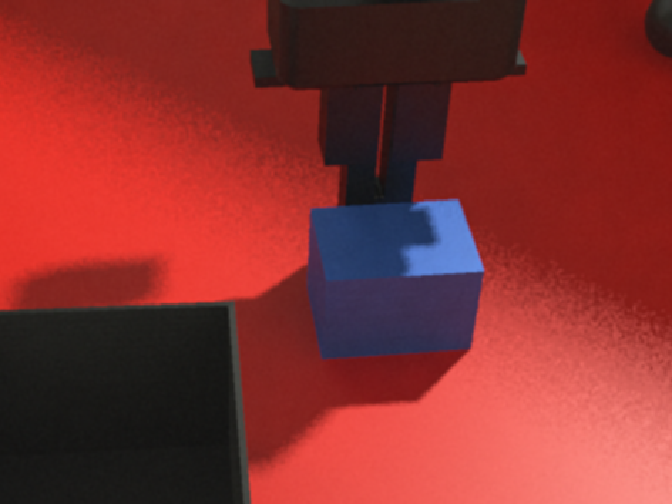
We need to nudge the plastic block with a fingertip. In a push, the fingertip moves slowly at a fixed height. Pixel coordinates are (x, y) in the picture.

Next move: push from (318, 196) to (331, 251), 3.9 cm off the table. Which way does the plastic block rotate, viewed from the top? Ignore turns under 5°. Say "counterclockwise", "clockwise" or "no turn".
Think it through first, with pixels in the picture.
In the picture, it goes mostly down.
The center of mass is at (390, 278). Projected to the push's height, it's at (393, 251).
The push's line passes left of the center of mass.
Pushing down, left of the center of mass, turns it counterclockwise.
Answer: counterclockwise
